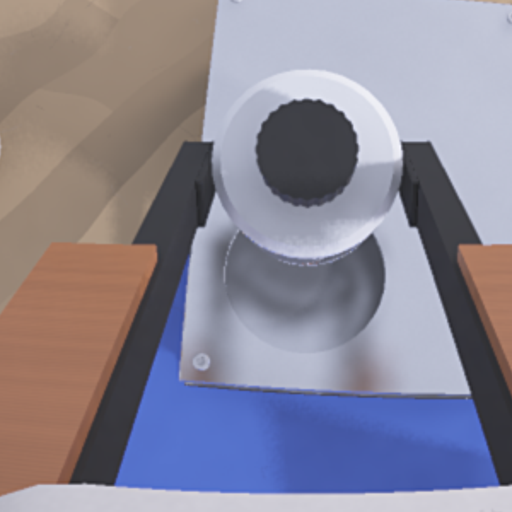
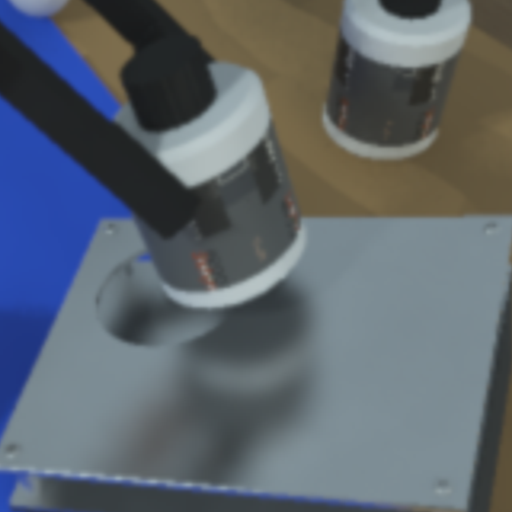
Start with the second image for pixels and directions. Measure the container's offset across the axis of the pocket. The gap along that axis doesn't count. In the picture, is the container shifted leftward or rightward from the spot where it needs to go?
It's shifted rightward.
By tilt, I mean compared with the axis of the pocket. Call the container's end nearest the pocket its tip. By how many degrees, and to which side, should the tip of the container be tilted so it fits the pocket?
7° to the left
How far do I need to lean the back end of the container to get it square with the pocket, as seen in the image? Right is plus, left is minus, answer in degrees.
7°
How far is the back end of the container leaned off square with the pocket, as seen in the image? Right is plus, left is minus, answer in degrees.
-7°
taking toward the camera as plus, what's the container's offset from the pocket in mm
+7.2 mm
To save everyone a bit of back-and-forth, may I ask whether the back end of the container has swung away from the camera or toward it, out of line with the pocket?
Away
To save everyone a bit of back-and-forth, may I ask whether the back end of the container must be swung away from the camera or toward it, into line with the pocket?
Toward
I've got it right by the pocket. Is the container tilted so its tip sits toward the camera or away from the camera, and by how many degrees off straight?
Tip toward the camera, 6°
